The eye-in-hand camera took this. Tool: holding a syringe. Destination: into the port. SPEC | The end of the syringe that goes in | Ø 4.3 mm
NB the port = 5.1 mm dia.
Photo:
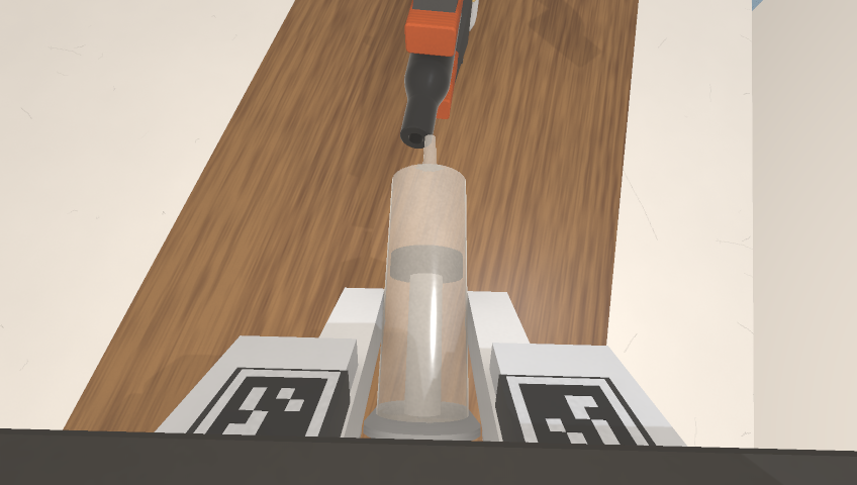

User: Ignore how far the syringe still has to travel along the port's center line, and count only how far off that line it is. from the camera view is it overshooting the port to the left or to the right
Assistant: to the right
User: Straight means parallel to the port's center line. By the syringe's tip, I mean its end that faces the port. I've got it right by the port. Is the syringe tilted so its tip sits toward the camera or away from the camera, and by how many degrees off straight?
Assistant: Tip toward the camera, 4°
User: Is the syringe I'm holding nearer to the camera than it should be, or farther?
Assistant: It's nearer than it should be.
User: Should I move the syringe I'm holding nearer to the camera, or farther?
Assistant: I should move it farther.
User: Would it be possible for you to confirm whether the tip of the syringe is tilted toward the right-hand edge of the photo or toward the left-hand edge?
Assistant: It is tilted toward the left-hand edge.
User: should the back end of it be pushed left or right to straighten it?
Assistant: left
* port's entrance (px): (415, 138)
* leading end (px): (430, 138)
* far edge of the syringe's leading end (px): (429, 141)
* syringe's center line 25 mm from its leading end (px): (428, 210)
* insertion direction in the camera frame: [0.14, -0.91, 0.39]
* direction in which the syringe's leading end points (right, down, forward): [0.03, -0.95, 0.31]
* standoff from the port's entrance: 2 mm
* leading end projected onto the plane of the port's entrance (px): (431, 133)
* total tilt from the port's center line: 8°
